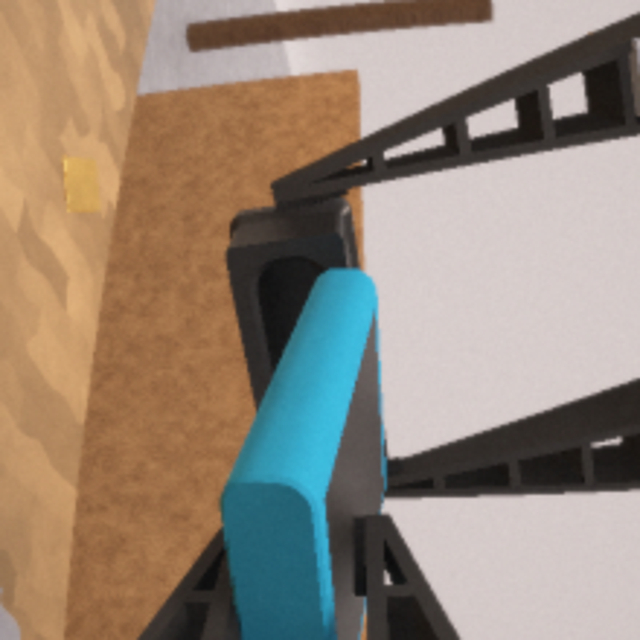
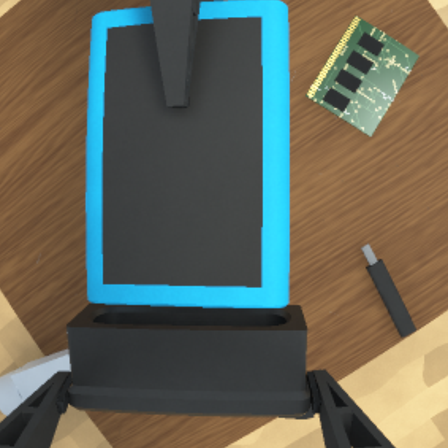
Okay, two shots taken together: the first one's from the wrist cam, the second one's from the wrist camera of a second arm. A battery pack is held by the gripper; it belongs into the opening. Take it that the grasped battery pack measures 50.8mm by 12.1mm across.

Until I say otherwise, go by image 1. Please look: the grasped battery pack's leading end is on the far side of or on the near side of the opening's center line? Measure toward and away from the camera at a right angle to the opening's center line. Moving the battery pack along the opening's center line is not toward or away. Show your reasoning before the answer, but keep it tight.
Image 1: leading end at [351, 390], opening at [308, 385]
Image 2: leading end at [185, 302], opening at [188, 315]
Let g be the gap along the axis, d the offset away from image 1's camera, and s the offset to the right in image 1
s ≈ 8.6 mm
In image 1 it looks 0.0 mm out along the axis: 0.43 g + 0.9 d - 0.05 s = 0.0
In image 2 it looks 3.3 mm out along the axis: 0.96 g + 0.1 d - 0.28 s = 3.3
Solving: g = 6.2 mm, d = -2.5 mm
Final answer: near side
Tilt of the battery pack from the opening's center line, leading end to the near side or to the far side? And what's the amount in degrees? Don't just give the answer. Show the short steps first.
If it were straight, the battery pack would be seen about 26° from end-on
It's seen about 27° from end-on
Its tail end leans 27 - 26 = 1° to the far side, so its leading end points to the near side
Final answer: 1° to the near side
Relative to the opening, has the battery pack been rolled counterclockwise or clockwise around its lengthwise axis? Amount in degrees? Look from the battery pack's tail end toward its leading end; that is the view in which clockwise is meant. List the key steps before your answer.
Across its leading end, its midline runs from [323, 390] to [378, 390]
Matched to the opening, that would run from [324, 392] to [378, 388]
So it's rolled about 5° clockwise
Final answer: 5° clockwise
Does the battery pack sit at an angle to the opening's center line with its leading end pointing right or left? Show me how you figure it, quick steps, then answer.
Leading end at [351, 390]
50 mm back along its center line: [311, 538]
If it were straight, that would be at [350, 535]
The difference has a component of 37.9 px left
At about 6.68 px/mm, that's 37.9 / 6.68 = 5.7 mm
Its tail end leans asin(5.7 / 50) = 7° that way, so its leading end points right
Final answer: right
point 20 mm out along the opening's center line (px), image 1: [303, 432]
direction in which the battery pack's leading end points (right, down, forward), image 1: [0.07, -0.38, 0.92]
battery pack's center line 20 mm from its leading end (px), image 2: [185, 221]
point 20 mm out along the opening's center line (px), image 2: [186, 241]
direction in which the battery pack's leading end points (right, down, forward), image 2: [0.00, 1.00, 0.09]
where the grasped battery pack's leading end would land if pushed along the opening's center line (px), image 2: [186, 326]
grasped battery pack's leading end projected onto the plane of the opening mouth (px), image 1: [351, 377]
